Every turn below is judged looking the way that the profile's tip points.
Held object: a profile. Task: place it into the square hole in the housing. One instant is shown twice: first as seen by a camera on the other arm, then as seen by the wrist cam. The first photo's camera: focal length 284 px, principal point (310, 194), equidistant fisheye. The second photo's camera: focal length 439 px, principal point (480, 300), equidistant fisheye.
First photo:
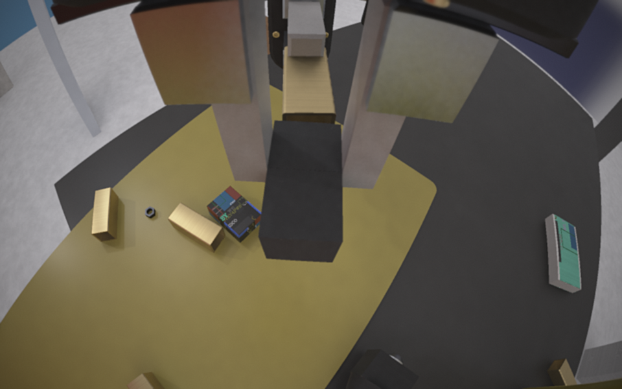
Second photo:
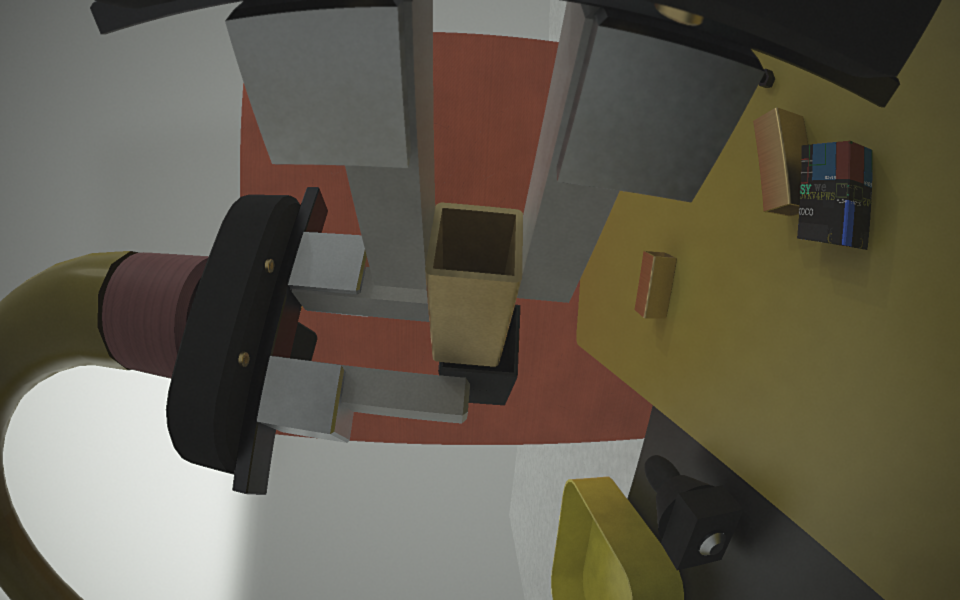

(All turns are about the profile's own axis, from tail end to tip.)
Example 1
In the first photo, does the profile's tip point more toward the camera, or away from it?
Toward
